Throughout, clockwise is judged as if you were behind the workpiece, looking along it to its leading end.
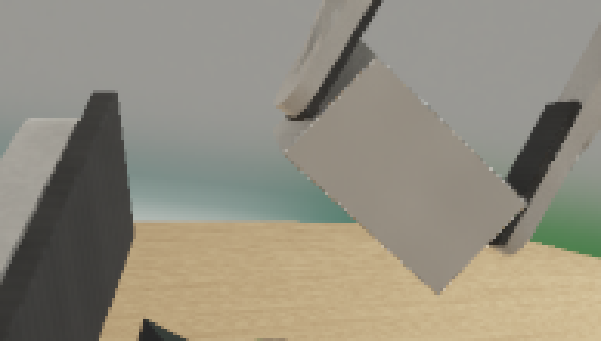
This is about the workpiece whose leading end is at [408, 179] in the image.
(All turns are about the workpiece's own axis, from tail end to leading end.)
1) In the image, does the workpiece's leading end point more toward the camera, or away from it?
Toward
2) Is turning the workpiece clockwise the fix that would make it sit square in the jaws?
Yes
